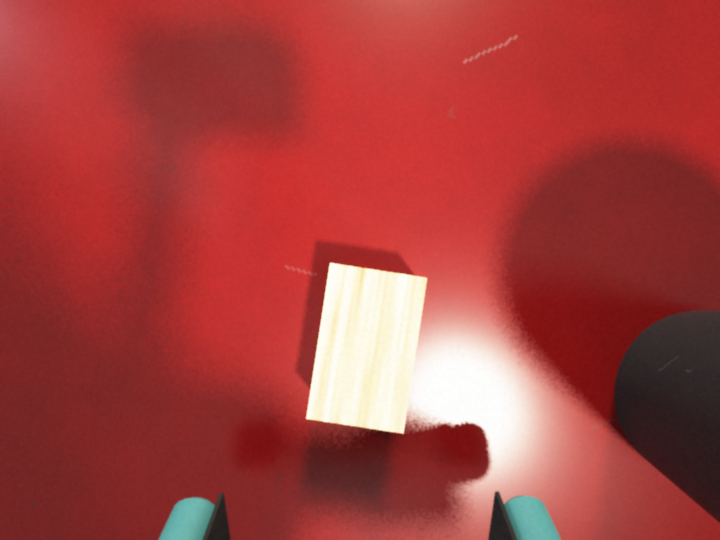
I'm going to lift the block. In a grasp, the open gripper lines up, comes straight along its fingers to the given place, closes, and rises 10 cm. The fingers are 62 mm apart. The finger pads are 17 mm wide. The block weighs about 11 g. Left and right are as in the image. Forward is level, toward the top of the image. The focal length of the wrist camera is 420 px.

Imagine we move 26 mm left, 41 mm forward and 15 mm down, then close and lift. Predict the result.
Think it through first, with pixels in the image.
Open fingertips: (148, 336) and (376, 335)
Their height above the table: 6 mm
Way in: a finger hits the block at (380, 399).
Answer: A finger hits the block on the way in.

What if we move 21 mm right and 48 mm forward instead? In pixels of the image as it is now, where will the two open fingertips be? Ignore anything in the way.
(317, 313) and (579, 312)

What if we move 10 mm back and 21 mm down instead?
(250, 509) and (468, 508)
